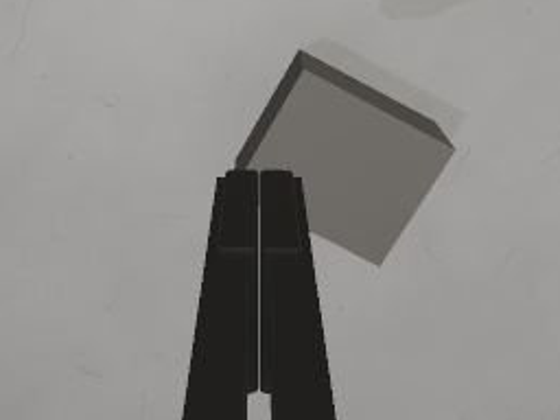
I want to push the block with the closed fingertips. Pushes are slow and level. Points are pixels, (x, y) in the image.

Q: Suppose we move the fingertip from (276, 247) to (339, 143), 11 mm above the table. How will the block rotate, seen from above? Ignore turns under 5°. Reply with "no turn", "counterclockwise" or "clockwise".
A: no turn
